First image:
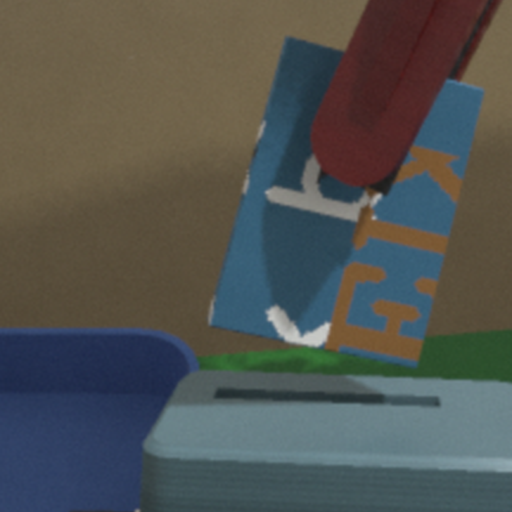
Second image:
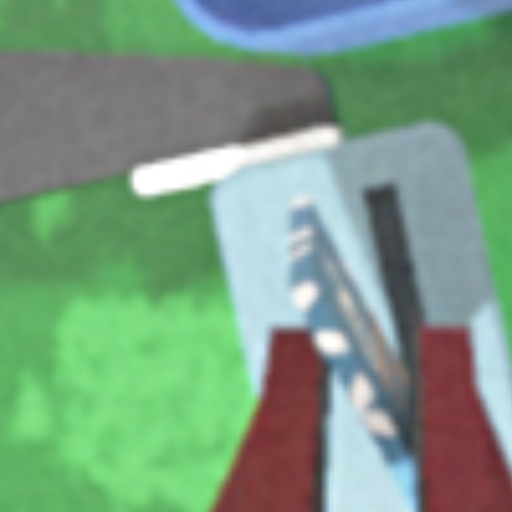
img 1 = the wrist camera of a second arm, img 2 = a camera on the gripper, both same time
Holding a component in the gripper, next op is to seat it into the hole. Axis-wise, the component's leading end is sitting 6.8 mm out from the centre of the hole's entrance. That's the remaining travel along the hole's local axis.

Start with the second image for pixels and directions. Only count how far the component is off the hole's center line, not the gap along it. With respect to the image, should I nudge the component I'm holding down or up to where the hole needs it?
down
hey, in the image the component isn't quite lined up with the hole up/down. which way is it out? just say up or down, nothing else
up
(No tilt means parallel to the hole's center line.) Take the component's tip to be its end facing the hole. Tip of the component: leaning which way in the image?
Left
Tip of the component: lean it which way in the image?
Right
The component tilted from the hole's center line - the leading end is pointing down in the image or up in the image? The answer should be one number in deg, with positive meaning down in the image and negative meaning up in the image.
-13
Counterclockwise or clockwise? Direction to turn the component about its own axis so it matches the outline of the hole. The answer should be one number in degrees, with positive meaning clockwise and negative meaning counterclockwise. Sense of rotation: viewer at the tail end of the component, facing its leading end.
16
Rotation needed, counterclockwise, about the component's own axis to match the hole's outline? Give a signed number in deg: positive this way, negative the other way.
-16
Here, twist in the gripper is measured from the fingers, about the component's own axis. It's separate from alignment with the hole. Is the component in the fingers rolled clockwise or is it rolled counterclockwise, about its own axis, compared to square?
Counterclockwise
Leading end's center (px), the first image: (312, 345)
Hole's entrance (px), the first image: (327, 397)
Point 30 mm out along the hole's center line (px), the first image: (336, 129)
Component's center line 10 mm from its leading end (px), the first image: (336, 254)
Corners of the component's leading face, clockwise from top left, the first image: (206, 320), (410, 362), (416, 369), (208, 326)
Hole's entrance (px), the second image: (405, 304)
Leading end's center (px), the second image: (356, 302)
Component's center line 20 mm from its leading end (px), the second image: (364, 364)
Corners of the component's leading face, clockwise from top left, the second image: (290, 204), (308, 194), (420, 397), (402, 406)
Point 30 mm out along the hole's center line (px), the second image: (410, 323)
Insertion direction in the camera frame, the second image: [0.00, -0.03, 1.00]
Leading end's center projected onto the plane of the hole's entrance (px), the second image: (357, 299)
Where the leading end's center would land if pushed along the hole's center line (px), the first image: (310, 410)
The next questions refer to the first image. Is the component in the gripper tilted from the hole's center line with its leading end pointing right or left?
Left
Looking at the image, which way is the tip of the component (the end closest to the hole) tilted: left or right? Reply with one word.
left
